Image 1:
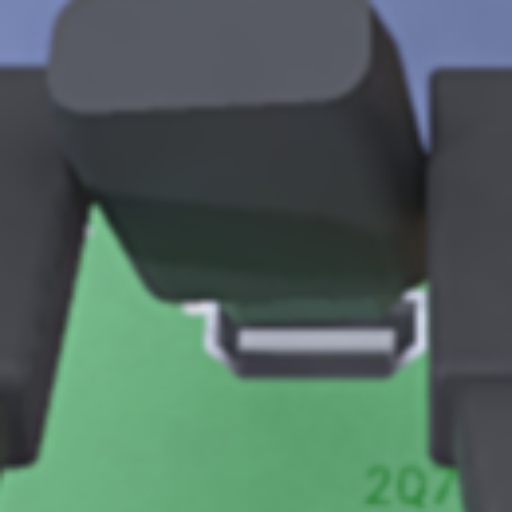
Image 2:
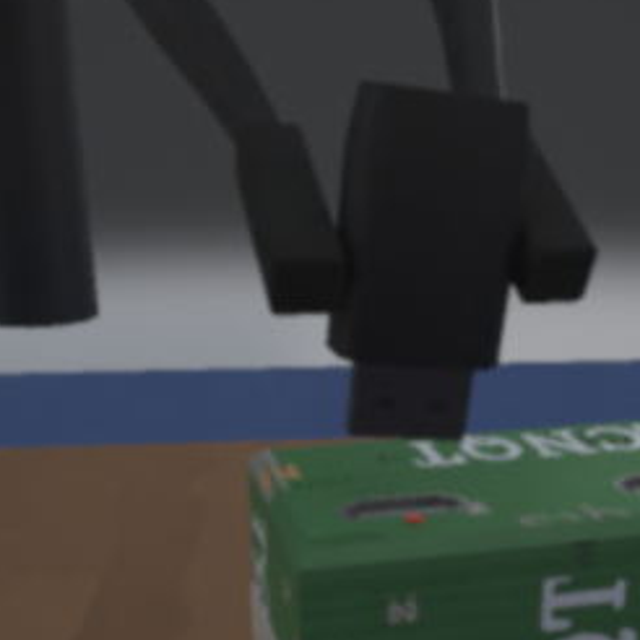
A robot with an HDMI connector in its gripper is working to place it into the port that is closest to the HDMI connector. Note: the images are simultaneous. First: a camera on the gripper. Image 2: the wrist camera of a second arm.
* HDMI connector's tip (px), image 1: (311, 290)
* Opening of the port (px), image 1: (315, 335)
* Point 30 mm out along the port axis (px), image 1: (300, 164)
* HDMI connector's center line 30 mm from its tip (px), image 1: (233, 100)
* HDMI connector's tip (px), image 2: (402, 434)
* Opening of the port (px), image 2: (402, 505)
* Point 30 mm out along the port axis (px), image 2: (403, 251)
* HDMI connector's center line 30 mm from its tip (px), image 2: (436, 166)
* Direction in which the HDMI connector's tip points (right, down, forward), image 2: [-0.12, 0.92, 0.38]
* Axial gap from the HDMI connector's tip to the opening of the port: 9 mm
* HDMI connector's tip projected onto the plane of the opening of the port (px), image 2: (402, 505)
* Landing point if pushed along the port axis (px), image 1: (315, 336)

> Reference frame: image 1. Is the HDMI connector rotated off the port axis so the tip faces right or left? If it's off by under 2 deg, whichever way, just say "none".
Right

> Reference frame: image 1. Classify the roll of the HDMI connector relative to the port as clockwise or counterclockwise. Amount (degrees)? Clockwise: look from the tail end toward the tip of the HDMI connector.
0 deg

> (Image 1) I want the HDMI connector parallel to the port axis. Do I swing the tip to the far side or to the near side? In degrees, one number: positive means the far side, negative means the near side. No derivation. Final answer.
+1

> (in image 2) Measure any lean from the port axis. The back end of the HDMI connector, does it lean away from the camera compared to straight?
Yes

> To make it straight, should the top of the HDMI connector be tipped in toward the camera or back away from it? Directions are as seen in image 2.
It should be tipped 2 degrees in toward the camera.

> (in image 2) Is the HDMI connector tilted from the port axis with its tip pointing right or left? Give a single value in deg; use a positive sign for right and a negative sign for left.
-7

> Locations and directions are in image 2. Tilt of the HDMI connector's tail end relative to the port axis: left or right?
Right
